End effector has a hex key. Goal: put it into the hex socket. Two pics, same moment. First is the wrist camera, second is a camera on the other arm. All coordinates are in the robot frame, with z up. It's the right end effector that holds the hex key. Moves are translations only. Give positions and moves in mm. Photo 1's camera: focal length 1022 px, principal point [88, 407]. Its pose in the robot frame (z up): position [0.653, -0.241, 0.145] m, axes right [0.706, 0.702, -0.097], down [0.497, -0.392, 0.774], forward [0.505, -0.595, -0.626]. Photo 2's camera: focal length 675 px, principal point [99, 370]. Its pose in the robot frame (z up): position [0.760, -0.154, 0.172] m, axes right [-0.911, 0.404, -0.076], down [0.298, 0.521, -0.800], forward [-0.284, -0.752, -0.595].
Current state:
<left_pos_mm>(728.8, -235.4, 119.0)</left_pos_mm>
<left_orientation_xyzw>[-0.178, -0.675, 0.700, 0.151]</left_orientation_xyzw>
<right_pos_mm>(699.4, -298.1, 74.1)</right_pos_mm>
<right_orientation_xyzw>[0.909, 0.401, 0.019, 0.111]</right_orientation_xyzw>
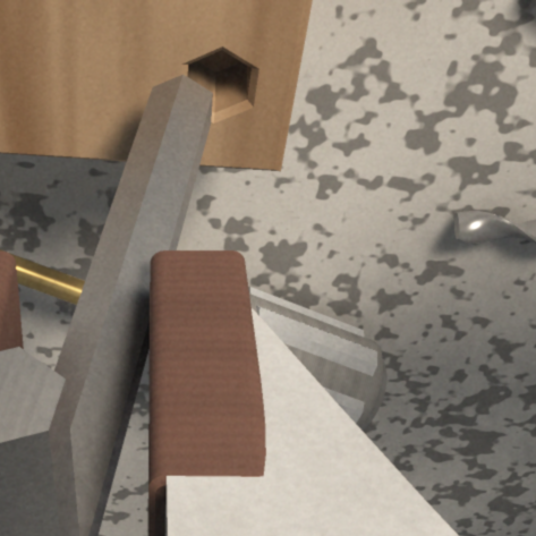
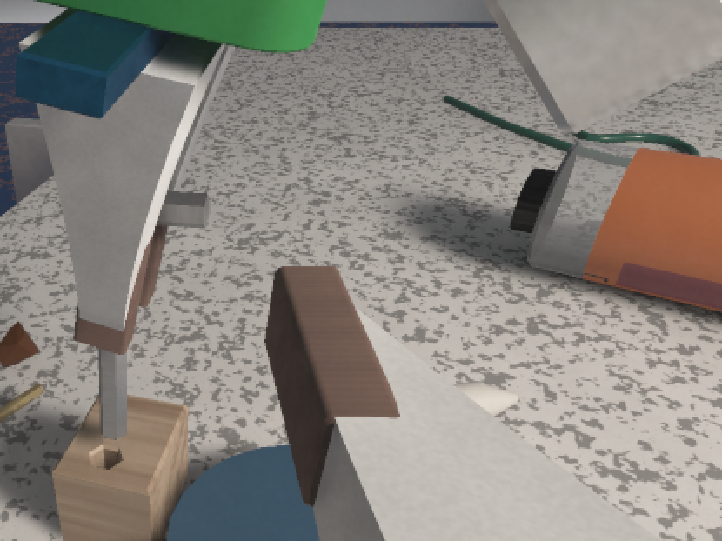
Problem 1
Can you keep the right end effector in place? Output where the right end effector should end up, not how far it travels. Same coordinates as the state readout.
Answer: (699.4, -298.1, 74.1)

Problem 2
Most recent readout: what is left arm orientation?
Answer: [-0.178, -0.675, 0.700, 0.151]

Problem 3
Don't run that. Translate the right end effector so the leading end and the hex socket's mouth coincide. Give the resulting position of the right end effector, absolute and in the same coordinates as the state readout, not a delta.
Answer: (703.4, -296.1, 68.1)
